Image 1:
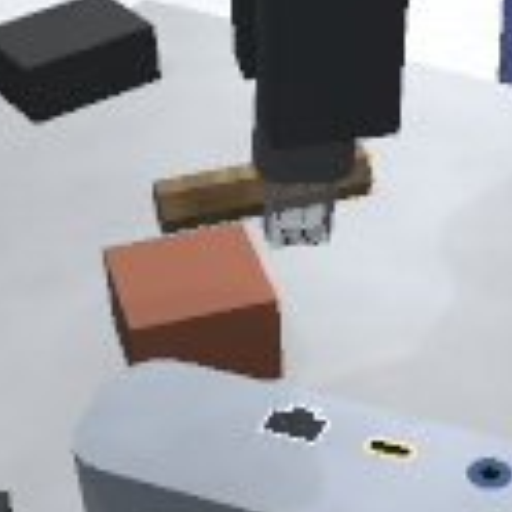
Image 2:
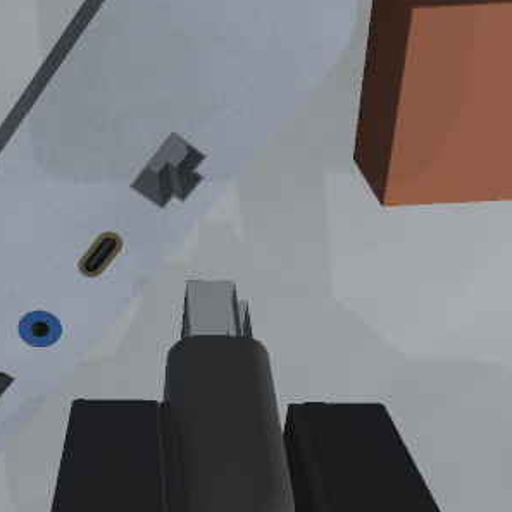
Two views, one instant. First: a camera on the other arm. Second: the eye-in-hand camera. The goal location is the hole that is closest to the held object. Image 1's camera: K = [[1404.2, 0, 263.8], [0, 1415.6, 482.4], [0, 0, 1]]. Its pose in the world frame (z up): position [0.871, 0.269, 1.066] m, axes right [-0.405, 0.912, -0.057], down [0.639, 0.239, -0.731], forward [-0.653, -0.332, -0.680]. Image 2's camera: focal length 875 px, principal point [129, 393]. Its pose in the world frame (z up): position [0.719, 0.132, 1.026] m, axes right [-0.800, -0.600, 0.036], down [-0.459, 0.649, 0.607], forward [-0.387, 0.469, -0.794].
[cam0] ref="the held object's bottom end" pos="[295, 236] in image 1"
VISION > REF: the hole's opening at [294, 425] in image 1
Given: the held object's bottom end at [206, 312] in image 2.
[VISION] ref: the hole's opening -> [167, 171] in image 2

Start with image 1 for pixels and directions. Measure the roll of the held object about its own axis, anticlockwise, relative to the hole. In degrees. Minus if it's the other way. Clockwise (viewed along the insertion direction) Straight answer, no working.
+34.9

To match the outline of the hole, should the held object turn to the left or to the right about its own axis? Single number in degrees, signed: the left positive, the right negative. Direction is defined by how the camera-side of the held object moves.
+34.9
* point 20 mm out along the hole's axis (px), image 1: [290, 347]

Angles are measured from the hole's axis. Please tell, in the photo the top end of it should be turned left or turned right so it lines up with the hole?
left
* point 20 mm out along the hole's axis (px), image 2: [176, 221]

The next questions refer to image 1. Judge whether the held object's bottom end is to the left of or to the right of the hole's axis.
right

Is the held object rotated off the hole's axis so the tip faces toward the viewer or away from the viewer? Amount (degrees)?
away, 0.8°
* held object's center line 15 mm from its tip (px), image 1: [302, 165]
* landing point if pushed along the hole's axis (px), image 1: [304, 415]
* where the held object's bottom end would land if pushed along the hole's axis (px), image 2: [180, 185]
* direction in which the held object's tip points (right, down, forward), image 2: [0.00, -0.69, 0.72]
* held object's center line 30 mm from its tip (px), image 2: [222, 471]
